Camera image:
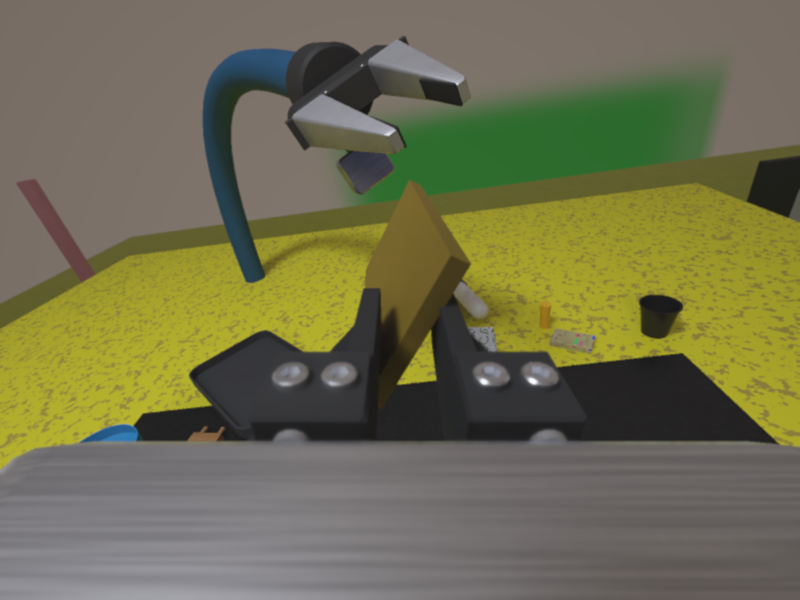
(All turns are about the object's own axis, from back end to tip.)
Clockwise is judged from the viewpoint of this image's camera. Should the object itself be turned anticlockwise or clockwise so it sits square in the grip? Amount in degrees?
Anticlockwise, 26 deg
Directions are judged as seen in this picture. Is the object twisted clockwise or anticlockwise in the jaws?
Clockwise
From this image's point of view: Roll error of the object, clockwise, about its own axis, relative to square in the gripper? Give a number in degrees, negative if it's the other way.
26
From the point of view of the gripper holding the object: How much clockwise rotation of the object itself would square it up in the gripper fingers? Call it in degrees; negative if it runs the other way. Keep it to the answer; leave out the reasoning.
-26
